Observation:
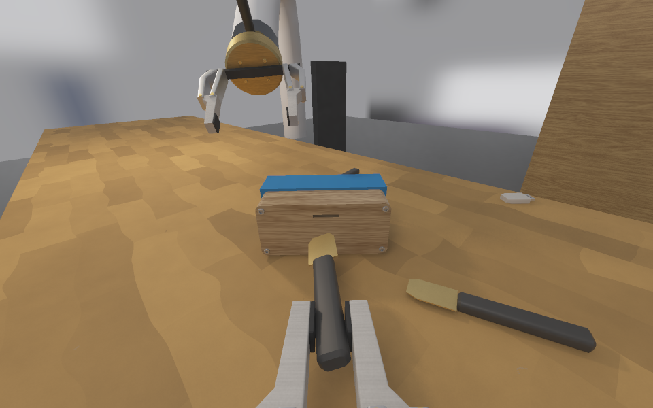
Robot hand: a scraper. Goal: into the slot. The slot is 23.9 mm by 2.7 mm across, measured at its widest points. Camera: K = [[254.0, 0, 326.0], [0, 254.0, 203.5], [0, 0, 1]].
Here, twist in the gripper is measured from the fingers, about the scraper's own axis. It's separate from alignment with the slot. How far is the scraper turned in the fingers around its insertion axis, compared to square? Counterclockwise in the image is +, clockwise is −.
19°
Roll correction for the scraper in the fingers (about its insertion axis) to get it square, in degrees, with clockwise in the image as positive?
19°
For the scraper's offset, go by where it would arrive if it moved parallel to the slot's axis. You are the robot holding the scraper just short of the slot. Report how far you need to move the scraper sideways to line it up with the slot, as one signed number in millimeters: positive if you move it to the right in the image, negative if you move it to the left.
+4.1 mm
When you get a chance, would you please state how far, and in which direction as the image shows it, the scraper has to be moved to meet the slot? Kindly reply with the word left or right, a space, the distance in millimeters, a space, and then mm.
right 4.1 mm
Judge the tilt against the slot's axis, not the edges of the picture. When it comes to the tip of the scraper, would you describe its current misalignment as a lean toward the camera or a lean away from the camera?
Away
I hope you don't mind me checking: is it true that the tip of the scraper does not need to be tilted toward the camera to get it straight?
No
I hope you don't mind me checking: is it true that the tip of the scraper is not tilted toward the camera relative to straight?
Yes
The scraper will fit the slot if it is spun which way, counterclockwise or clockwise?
clockwise
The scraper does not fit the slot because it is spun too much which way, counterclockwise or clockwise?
counterclockwise
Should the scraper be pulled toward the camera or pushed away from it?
pulled
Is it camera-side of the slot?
No.
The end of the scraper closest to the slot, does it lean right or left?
It leans left.
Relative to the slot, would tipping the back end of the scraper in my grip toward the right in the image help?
No
